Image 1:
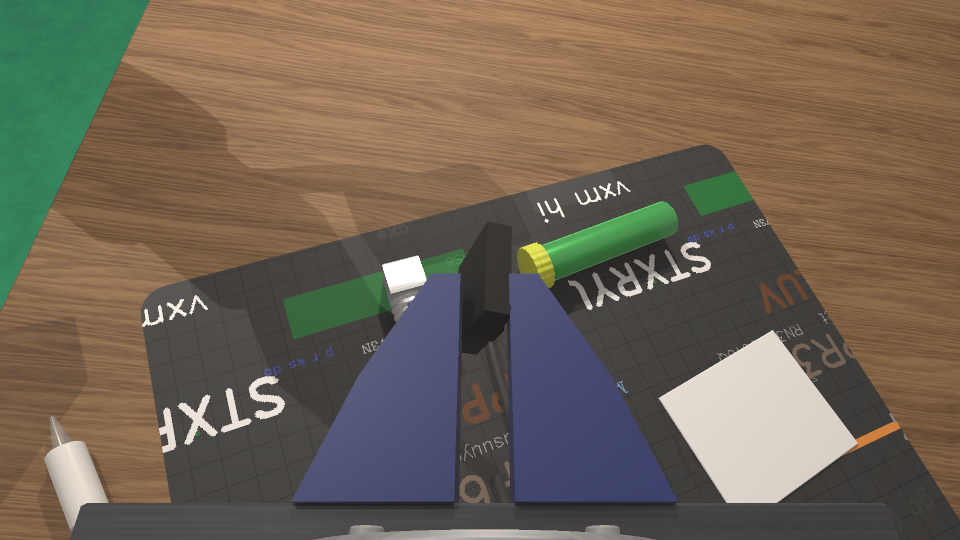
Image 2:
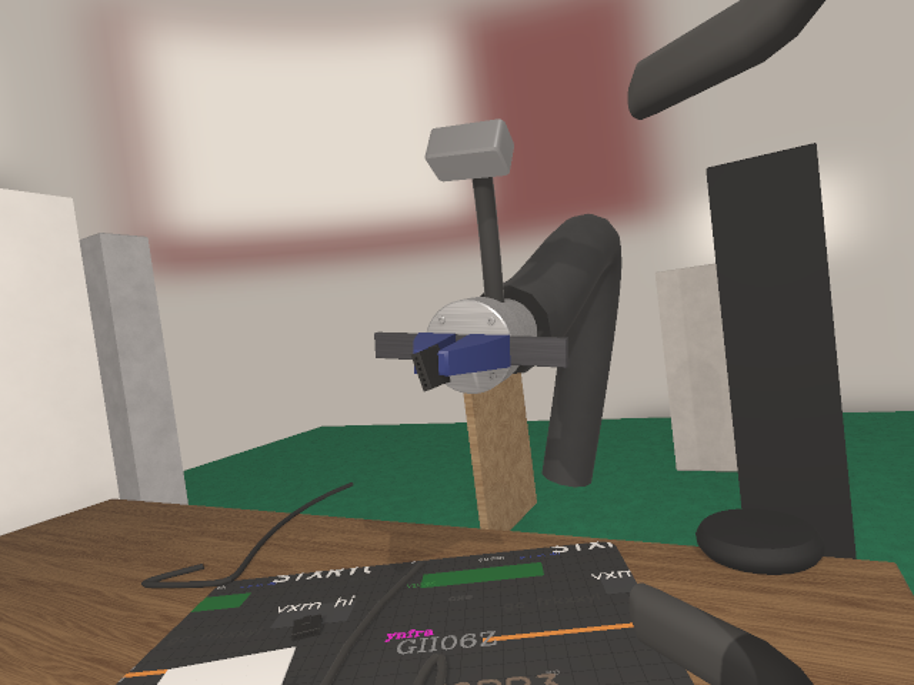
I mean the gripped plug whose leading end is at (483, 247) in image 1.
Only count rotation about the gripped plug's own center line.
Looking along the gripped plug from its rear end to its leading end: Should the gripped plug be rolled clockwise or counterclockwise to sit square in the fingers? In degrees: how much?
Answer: Counterclockwise, 19.2°
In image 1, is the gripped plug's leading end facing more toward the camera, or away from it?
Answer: Away
